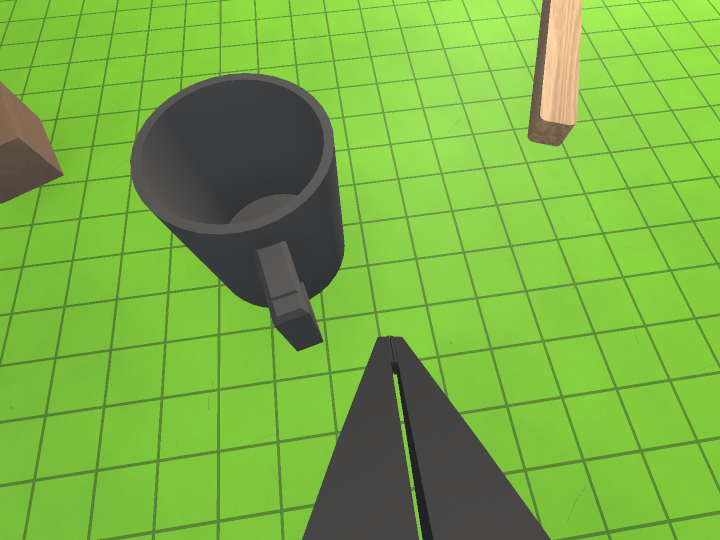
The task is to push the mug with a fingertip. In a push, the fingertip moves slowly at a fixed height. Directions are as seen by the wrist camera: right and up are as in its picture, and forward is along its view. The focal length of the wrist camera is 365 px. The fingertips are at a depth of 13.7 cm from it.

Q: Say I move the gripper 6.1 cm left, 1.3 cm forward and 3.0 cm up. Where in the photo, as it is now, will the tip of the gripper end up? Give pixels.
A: (239, 261)

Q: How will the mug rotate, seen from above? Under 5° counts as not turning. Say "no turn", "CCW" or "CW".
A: CW

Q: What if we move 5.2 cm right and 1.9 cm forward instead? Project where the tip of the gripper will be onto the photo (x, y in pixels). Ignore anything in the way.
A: (508, 332)

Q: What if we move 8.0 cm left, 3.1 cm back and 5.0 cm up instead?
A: (120, 187)

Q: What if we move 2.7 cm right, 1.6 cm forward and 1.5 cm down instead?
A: (451, 370)

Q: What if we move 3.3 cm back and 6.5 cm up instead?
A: (398, 134)

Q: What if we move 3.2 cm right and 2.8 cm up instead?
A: (474, 267)

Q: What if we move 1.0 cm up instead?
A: (389, 313)
